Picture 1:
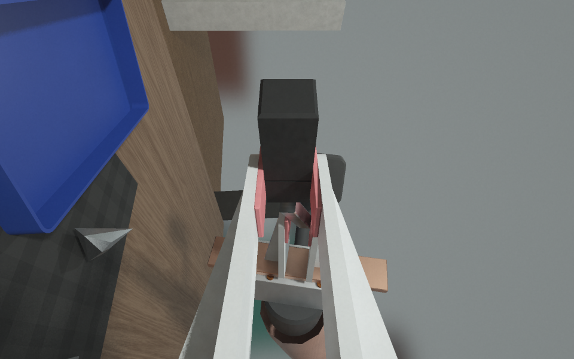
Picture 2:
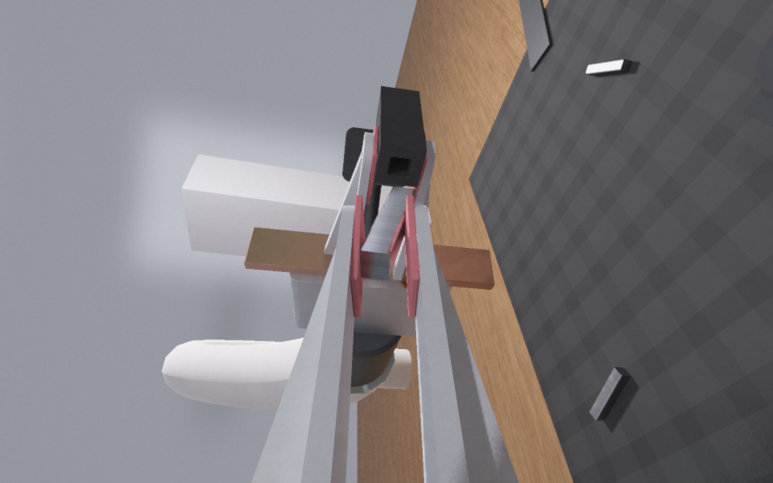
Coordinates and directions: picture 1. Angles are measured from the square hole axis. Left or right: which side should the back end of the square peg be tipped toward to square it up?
Left
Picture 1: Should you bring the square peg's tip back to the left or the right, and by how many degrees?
The right, 14.6°
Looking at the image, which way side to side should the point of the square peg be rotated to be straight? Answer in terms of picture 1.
Right
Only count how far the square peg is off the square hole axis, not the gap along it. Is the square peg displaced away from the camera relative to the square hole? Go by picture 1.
Yes
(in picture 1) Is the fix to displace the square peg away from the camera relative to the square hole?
No
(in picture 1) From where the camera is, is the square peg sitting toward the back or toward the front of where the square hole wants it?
back
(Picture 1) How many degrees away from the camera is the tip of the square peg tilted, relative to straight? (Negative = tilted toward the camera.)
-15.2°
